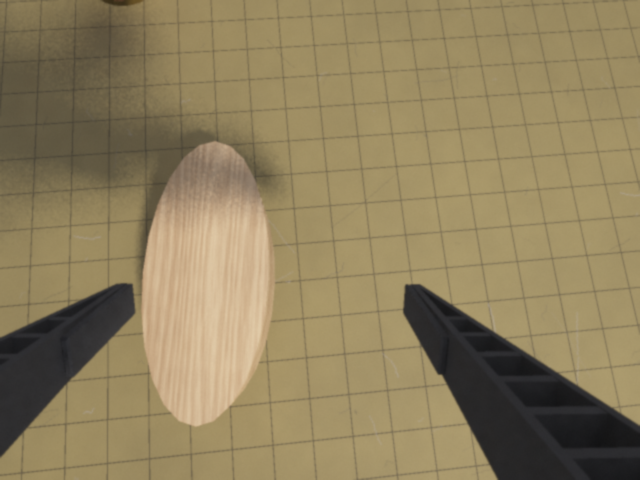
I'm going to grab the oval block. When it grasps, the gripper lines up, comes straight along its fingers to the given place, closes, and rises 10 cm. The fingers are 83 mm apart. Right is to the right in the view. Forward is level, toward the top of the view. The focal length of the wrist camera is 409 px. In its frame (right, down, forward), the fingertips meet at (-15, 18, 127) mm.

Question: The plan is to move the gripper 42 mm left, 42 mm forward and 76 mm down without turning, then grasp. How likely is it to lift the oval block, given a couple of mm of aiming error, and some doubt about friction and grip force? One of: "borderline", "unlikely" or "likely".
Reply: likely

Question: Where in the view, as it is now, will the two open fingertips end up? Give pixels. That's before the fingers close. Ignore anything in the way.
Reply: (118, 221) and (283, 222)

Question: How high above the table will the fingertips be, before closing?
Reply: 42 mm

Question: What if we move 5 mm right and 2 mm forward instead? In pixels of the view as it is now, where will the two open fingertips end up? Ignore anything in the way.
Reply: (153, 291) and (420, 291)

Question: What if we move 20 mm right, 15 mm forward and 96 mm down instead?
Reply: (245, 279) and (396, 279)

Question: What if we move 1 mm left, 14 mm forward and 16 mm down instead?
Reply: (152, 261) and (388, 262)
